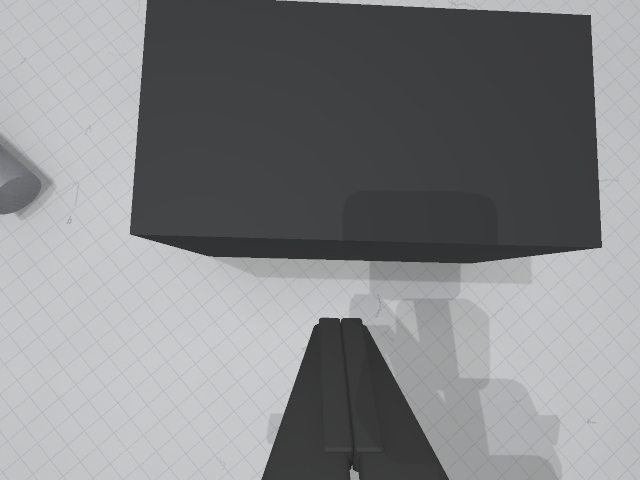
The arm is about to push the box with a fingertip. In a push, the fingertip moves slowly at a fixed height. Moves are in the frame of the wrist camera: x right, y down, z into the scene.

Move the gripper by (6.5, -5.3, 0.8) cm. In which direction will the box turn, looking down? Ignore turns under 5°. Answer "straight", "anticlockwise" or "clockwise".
anticlockwise
